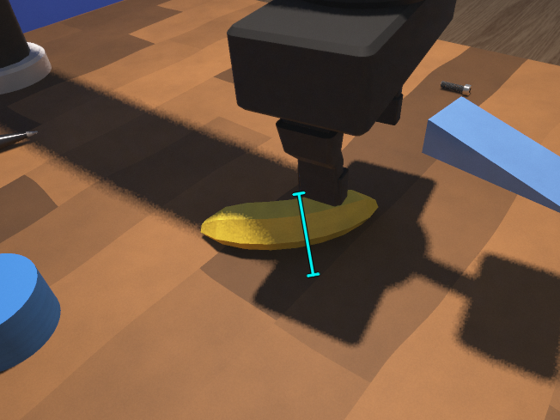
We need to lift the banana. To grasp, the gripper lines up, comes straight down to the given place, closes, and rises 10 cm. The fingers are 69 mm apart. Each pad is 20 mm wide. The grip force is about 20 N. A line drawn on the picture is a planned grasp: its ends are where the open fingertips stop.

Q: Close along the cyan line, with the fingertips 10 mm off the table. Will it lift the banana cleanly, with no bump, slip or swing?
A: Yes.
